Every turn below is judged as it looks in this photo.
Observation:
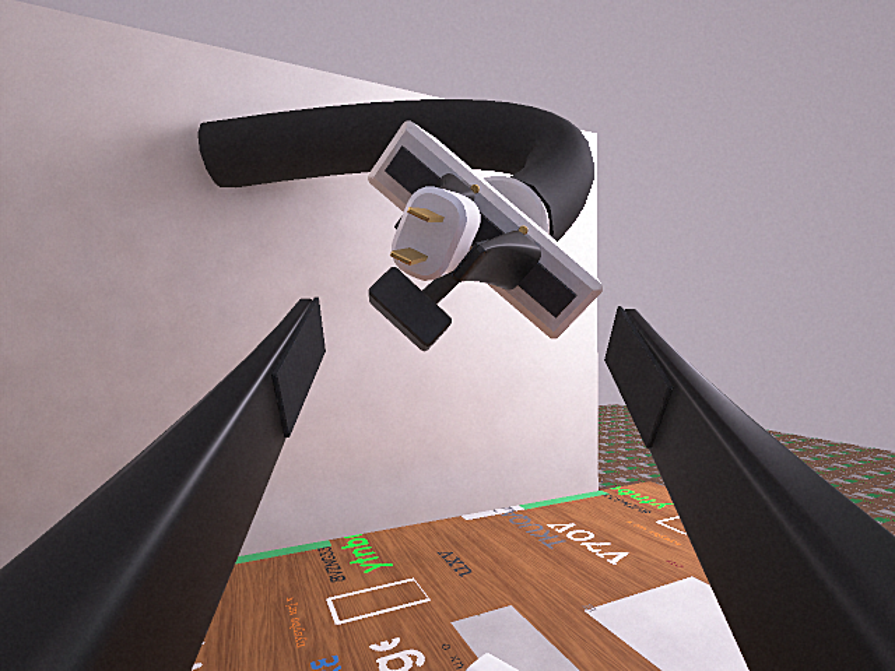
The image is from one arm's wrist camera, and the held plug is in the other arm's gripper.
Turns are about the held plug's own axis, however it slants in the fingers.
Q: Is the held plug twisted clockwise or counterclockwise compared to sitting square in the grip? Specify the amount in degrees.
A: 15 degrees counterclockwise

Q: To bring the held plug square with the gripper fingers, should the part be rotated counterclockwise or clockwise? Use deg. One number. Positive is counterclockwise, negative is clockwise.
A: -15
